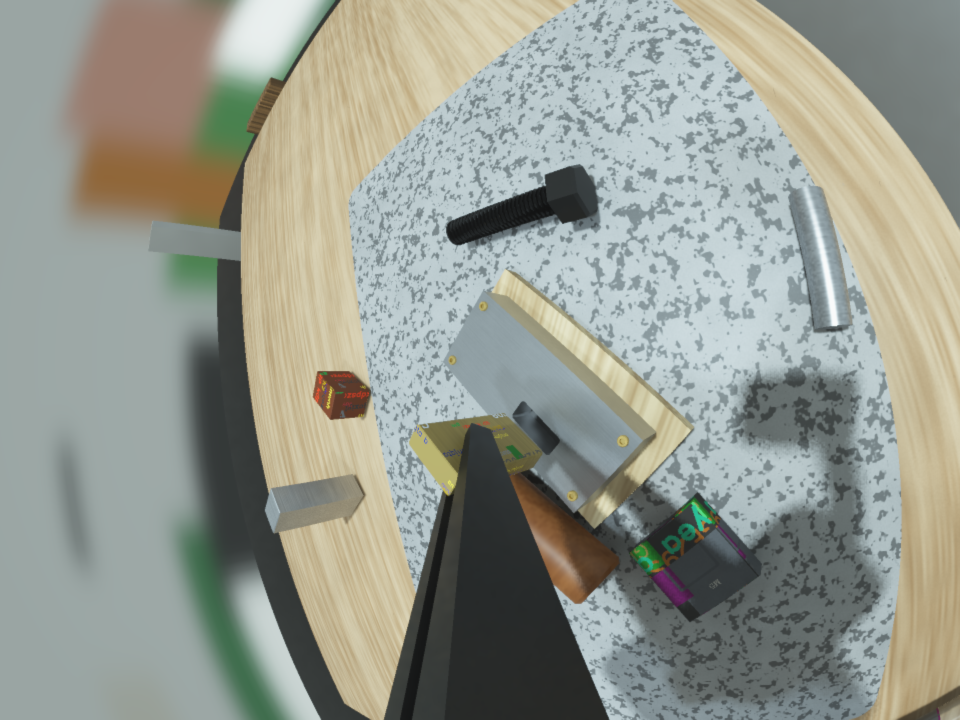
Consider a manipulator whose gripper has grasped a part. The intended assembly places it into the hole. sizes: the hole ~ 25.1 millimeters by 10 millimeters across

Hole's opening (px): (535, 427)
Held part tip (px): (517, 440)
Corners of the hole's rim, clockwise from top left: (522, 399), (561, 440), (547, 456), (511, 416)
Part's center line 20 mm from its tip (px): (483, 448)
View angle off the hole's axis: 34°
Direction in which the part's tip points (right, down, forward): [0.68, 0.01, 0.73]
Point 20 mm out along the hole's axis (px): (506, 434)
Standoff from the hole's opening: 15 mm
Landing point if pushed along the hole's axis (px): (537, 434)
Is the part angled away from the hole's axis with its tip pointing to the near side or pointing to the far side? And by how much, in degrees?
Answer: 2° to the near side
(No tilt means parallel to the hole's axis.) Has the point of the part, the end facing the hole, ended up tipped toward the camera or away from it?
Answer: Toward the camera
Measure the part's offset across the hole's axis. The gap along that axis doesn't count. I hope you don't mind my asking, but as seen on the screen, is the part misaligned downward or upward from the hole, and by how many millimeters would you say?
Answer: Downward, 3 mm
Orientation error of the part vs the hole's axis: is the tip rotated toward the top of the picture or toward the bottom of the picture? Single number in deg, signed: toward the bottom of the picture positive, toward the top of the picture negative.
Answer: +1
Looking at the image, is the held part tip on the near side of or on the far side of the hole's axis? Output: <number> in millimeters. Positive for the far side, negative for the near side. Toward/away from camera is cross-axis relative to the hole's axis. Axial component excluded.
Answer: 0
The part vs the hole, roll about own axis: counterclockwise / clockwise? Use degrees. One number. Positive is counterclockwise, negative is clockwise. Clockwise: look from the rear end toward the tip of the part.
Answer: +4
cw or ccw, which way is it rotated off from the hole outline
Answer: ccw
